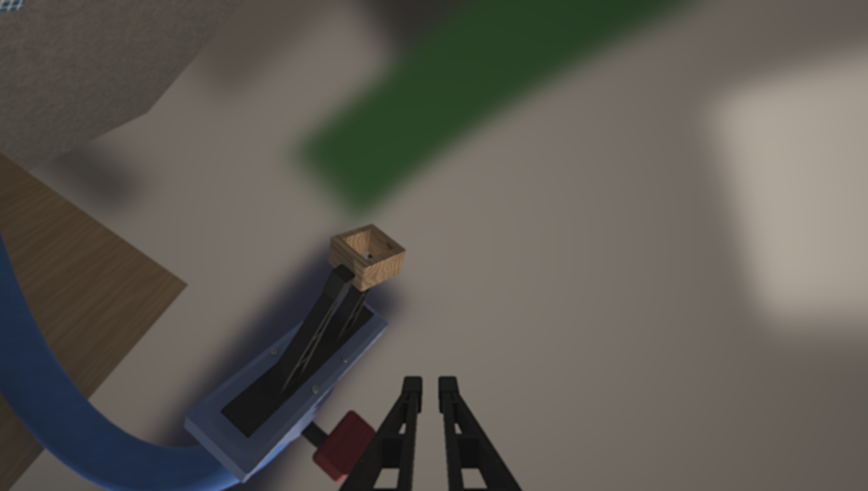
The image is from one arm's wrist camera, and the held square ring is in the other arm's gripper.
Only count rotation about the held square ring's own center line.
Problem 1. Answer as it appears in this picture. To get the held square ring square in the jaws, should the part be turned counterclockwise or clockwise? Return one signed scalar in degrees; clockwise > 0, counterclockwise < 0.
-15
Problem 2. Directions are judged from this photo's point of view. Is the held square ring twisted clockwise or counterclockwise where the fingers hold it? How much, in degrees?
Clockwise, 15°
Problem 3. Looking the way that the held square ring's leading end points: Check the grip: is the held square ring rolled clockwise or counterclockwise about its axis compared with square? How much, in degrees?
Counterclockwise, 15°
